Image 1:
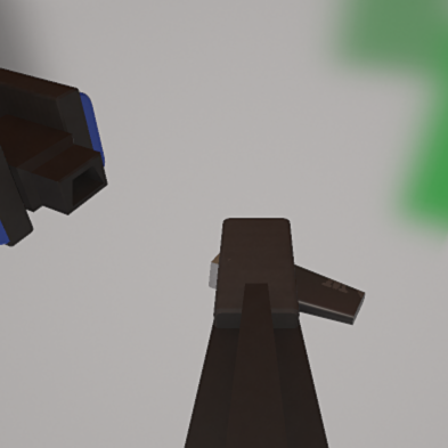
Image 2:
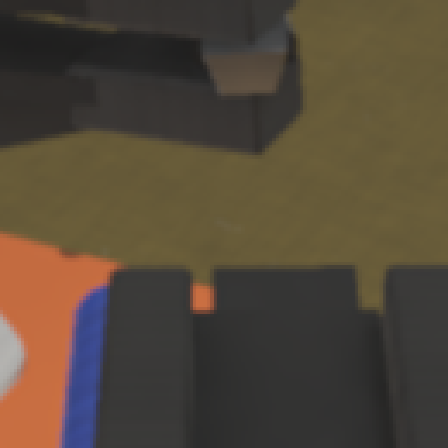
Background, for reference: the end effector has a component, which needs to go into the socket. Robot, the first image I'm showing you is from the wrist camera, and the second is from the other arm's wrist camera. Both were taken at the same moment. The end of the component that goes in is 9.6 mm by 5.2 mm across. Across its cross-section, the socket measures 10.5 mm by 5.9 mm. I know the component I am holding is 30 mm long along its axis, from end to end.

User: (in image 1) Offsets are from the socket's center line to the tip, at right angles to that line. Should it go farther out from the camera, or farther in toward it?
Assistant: Farther in toward the camera, 2 mm.
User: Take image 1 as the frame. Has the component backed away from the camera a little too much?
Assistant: Yes
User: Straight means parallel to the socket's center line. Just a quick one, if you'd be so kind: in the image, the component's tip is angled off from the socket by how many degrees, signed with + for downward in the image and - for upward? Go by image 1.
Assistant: +2.2°
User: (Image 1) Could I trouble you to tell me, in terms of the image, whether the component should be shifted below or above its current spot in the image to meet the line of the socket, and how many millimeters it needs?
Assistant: Above, 7 mm
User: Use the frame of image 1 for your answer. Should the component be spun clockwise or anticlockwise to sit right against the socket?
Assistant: anticlockwise
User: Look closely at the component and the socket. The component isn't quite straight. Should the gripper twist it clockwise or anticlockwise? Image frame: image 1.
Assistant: anticlockwise
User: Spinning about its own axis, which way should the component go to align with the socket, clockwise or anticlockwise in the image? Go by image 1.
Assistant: It should go anticlockwise.
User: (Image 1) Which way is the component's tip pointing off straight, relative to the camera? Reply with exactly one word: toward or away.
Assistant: away
